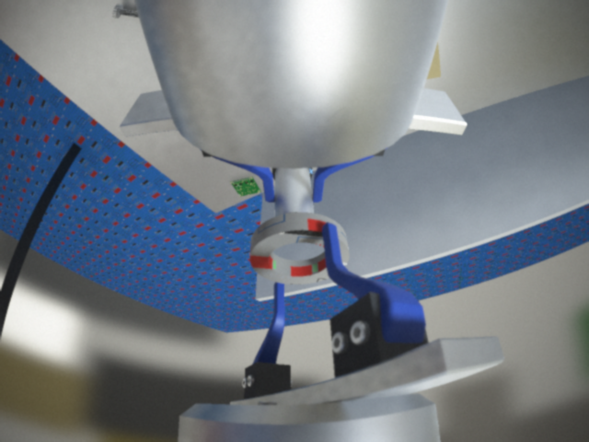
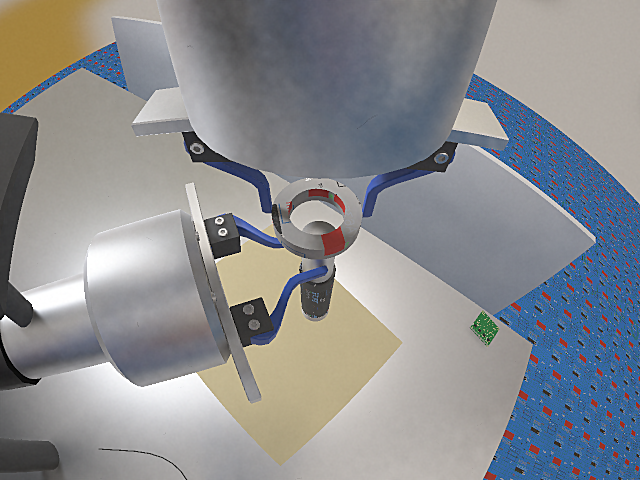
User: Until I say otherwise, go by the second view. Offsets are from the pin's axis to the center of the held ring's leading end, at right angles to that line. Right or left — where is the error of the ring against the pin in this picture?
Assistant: Left

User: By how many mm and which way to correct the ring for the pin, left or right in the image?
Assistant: 2 mm right

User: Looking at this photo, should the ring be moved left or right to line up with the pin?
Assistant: It should be moved right.

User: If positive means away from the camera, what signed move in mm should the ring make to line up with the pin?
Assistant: -1 mm
